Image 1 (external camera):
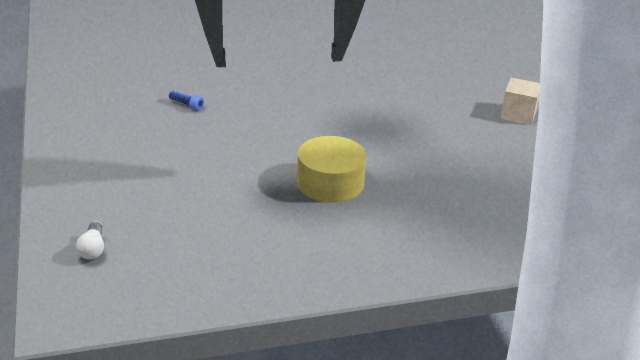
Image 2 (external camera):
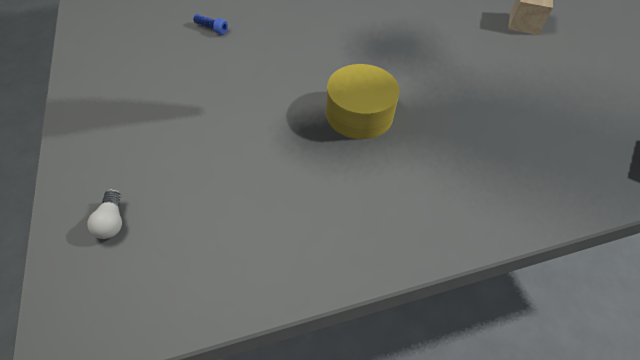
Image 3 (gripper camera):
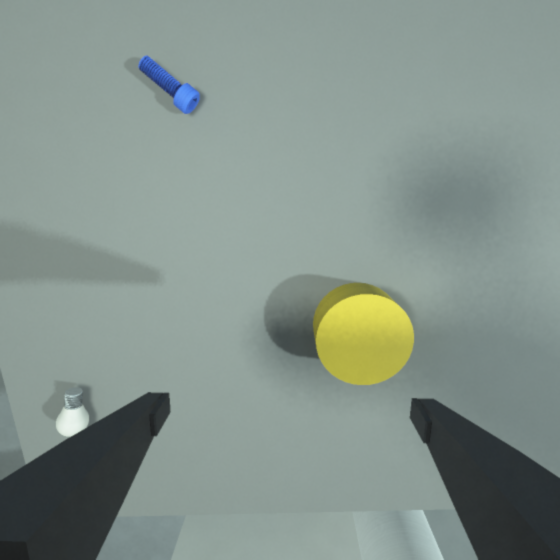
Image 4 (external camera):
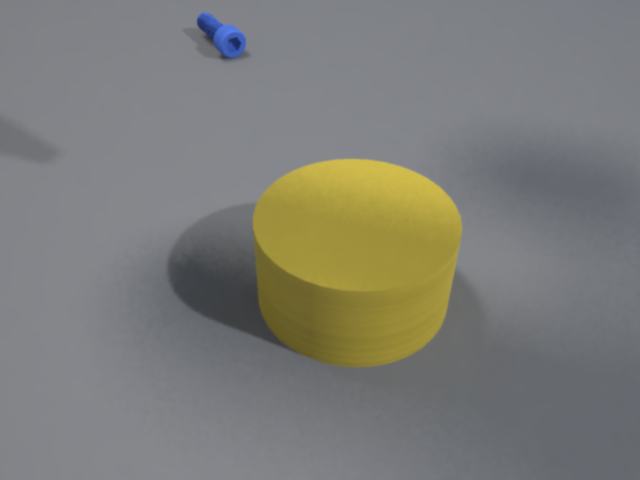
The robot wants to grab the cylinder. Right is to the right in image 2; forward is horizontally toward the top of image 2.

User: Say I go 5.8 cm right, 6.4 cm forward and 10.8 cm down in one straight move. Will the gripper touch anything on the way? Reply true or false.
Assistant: false
